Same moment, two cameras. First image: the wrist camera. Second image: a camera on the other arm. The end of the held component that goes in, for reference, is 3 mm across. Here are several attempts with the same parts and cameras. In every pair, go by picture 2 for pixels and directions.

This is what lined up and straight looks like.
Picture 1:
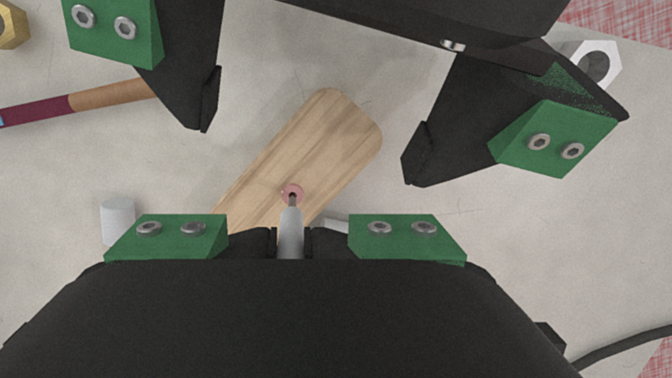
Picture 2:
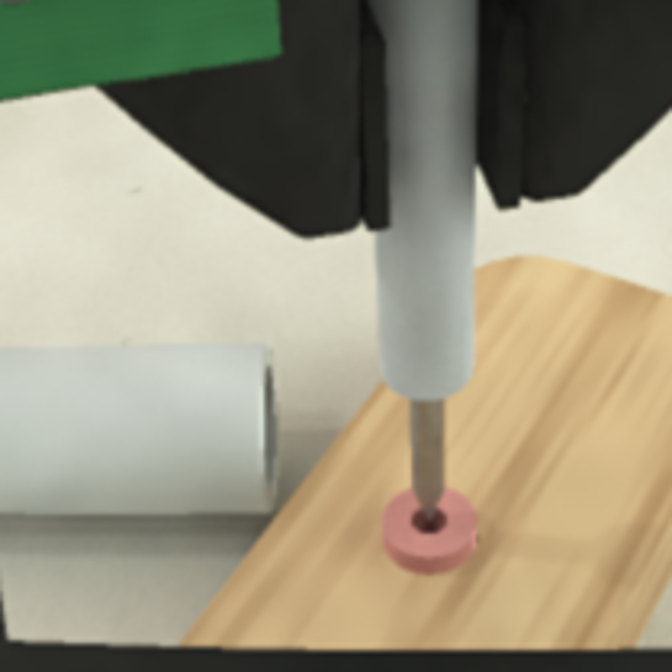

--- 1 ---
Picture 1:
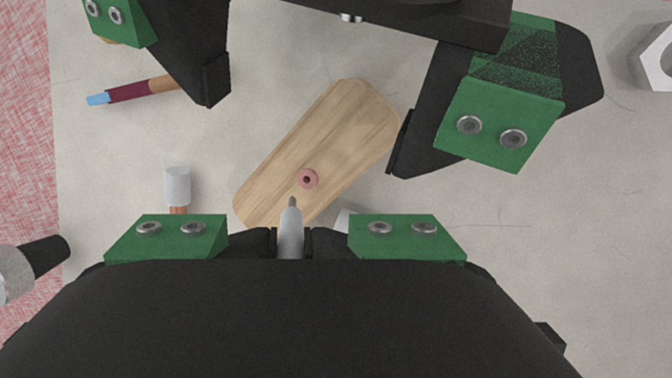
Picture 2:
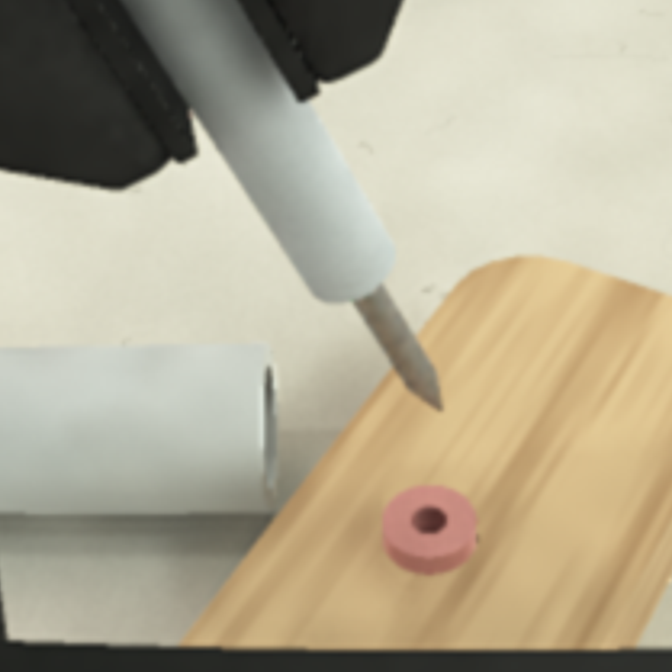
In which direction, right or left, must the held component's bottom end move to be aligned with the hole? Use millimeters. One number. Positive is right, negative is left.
-1.2
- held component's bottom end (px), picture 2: (441, 410)

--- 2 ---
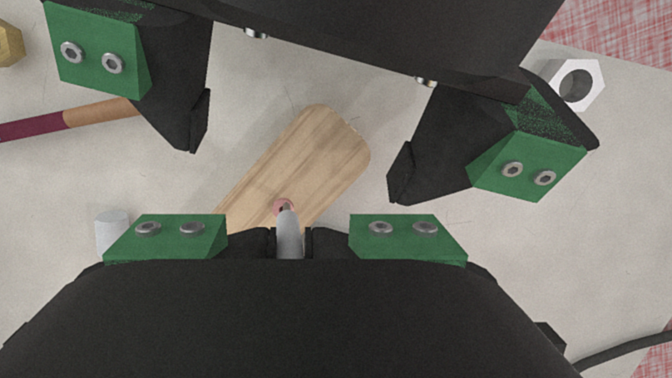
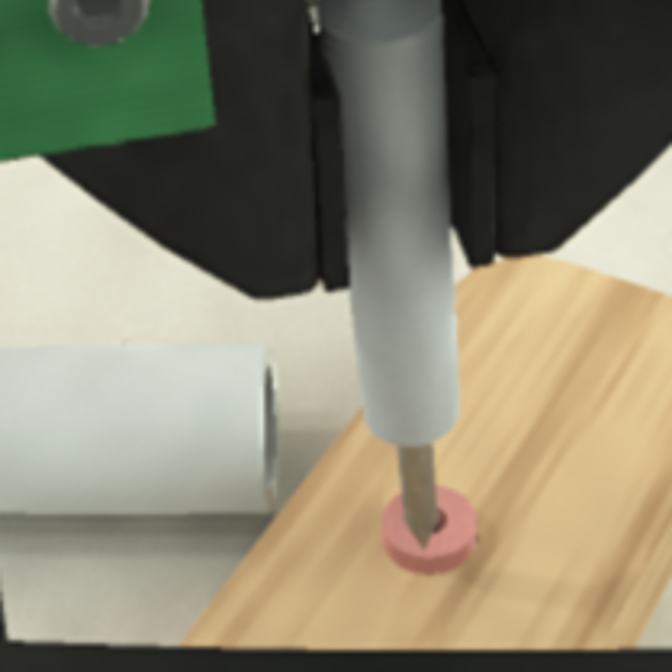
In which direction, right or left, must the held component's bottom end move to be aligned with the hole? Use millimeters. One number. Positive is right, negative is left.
0.5
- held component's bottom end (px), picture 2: (423, 547)

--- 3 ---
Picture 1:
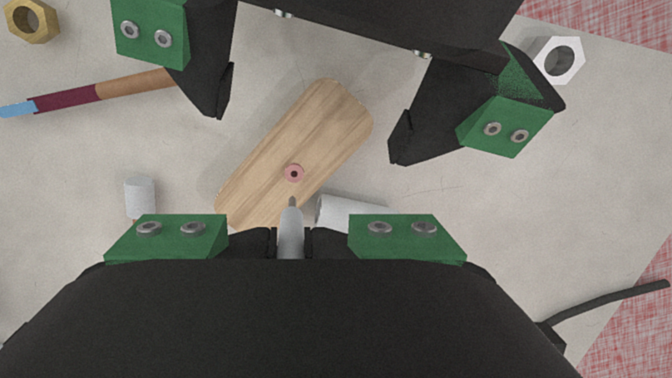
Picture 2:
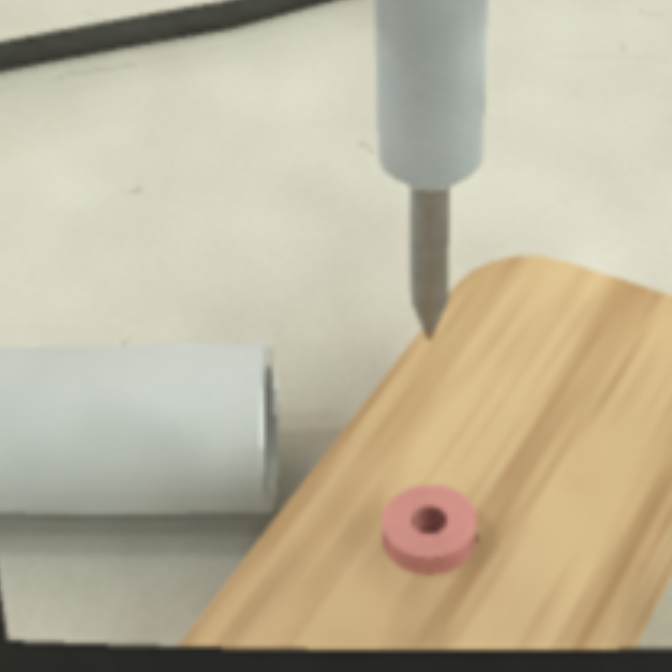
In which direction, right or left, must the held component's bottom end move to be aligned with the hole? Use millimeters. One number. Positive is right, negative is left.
-0.3
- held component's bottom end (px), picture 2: (429, 338)
